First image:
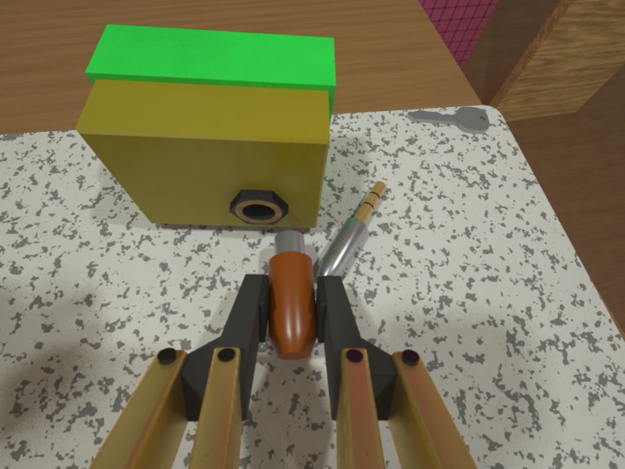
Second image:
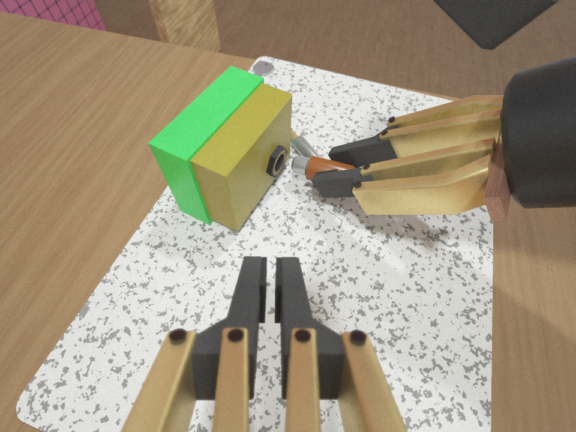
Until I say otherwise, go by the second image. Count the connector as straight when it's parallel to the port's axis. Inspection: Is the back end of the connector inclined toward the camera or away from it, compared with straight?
The back end is inclined 3° toward the camera.
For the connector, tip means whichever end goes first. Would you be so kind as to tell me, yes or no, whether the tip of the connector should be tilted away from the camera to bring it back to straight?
No
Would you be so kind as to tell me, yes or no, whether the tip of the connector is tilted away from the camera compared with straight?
Yes
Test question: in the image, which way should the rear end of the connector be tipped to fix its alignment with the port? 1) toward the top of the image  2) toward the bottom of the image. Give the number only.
2
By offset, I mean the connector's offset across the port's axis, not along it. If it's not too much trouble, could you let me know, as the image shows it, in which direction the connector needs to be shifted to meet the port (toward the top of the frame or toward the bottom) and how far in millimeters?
Toward the bottom of the frame, 4 mm
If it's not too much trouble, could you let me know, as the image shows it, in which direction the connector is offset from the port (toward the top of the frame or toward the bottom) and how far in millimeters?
Toward the top of the frame, 4 mm
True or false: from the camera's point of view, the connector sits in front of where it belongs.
False
